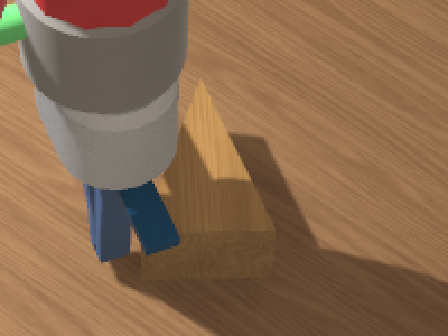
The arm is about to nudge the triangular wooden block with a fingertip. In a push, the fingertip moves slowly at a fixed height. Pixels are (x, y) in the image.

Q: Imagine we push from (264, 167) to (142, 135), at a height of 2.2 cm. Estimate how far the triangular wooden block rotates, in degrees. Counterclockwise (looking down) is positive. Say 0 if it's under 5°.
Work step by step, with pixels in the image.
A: In the image, it goes mostly left.
The center of mass is at (204, 203).
The push's line passes above the center of mass.
Pushing left, above the center of mass, turns it counterclockwise.
Answer: 40
